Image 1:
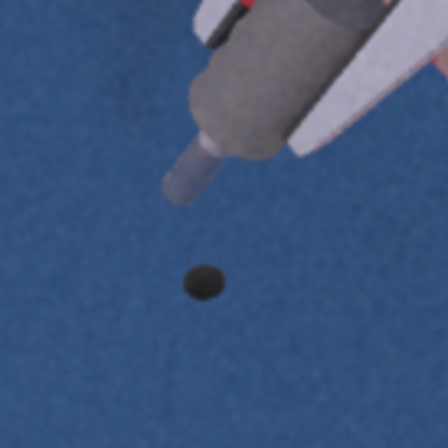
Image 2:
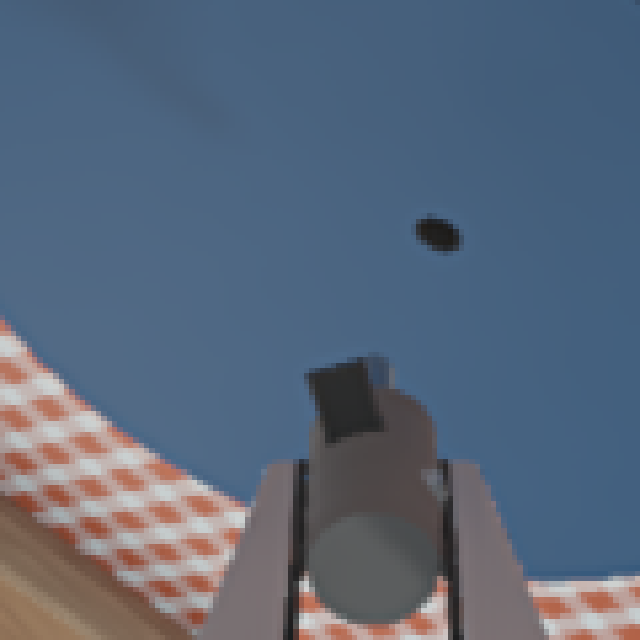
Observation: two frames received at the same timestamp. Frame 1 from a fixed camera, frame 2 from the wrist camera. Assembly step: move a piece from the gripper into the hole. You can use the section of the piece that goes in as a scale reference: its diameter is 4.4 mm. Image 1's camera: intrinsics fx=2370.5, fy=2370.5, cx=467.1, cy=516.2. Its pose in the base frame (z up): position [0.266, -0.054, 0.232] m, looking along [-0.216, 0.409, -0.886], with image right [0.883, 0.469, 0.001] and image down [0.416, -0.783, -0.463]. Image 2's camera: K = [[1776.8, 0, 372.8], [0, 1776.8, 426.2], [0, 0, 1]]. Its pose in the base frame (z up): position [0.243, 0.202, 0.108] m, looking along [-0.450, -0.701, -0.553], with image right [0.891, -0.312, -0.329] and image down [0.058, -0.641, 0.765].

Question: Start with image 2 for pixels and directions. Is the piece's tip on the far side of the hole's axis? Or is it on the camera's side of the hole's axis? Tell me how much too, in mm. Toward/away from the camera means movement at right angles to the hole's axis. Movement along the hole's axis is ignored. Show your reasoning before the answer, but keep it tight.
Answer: Image 2: tip at [373, 373], hole at [438, 234]
Image 1: tip at [177, 191], hole at [204, 282]
Let g be the gap along the axis, d the offset away from image 2's camera, and s the offset to the right in image 2
s ≈ -0.4 mm
In image 2 it looks 15.9 mm out along the axis: 0.77 g + 0.64 d = 15.9
In image 1 it looks -1.2 mm across the axis (right is positive): -0.95 d + 0.3 s = -1.2
Solving: g = 19.7 mm, d = 1.1 mm
Answer: 1.1 mm to the far side
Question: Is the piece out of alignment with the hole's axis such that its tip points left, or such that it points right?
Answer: Left
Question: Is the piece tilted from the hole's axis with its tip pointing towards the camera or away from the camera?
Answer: Away
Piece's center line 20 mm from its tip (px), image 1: [256, 91]
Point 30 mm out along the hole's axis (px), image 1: [178, 138]
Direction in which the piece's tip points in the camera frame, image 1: [-0.53, 0.47, 0.71]
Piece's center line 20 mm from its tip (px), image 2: [373, 465]
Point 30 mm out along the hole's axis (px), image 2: [346, 444]
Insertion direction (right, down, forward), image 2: [0.33, -0.77, 0.55]
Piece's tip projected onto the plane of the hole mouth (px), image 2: [432, 239]
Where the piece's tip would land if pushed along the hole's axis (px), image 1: [194, 283]
